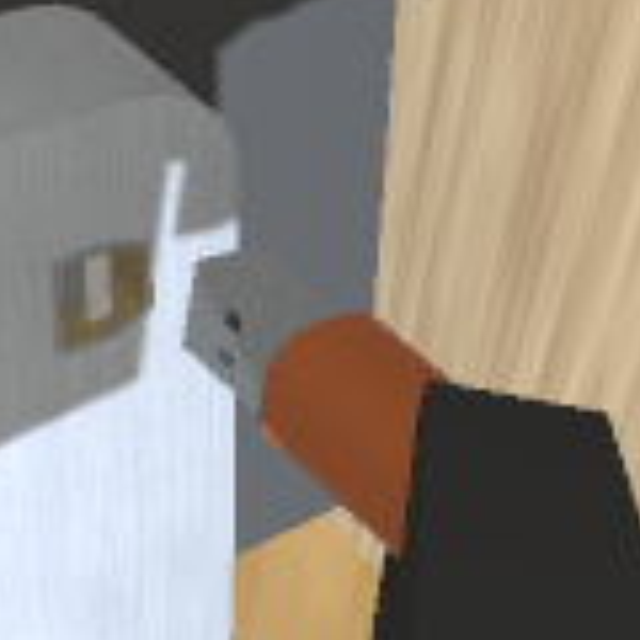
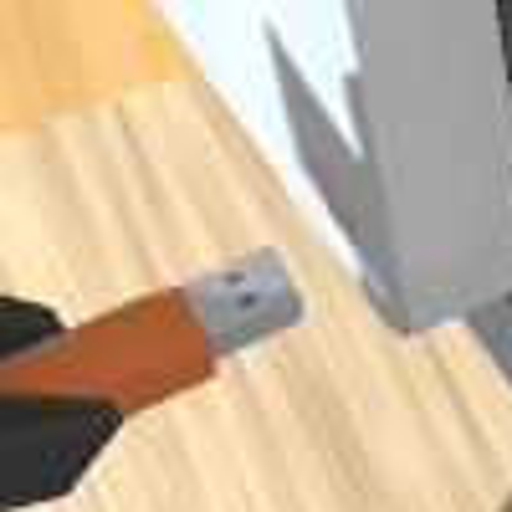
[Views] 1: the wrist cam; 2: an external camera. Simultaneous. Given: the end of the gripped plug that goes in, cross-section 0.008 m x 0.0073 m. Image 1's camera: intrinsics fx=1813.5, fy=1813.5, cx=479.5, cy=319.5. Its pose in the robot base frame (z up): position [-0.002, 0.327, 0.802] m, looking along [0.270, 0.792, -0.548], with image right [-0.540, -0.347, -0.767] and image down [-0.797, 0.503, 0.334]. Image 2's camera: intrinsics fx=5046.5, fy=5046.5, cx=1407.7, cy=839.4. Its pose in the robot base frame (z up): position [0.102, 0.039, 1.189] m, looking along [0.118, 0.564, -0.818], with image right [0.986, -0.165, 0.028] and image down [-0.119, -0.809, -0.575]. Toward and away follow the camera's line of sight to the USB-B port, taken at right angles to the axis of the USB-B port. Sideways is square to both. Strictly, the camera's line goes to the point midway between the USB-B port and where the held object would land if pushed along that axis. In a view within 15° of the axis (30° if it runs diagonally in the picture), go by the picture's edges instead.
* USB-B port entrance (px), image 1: (103, 292)
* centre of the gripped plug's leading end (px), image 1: (224, 291)
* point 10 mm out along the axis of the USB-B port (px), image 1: (169, 357)
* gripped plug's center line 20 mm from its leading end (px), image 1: (384, 431)
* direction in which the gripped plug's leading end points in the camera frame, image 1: [-0.66, -0.52, 0.54]
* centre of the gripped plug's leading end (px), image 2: (288, 286)
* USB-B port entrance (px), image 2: (336, 204)
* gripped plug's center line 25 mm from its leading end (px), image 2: (92, 376)
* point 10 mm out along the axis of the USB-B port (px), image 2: (259, 238)
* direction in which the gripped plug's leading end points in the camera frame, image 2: [0.84, -0.45, 0.30]
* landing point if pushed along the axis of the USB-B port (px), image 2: (357, 255)
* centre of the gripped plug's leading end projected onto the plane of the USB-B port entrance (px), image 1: (164, 236)
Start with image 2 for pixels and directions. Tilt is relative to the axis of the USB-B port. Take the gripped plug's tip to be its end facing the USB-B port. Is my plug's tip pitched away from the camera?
No.
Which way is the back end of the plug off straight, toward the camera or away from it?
Away from the camera, by 2°.
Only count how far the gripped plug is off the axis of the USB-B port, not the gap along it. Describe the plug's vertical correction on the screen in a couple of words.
Move it up
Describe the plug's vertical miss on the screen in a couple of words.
Too far down
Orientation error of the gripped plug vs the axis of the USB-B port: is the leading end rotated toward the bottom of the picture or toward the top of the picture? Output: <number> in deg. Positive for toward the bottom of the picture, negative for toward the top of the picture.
0
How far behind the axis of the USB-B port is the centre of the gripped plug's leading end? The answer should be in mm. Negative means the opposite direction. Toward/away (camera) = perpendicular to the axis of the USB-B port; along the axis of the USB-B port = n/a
2.1
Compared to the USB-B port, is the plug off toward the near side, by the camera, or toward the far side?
Toward the far side, 2.1 mm.
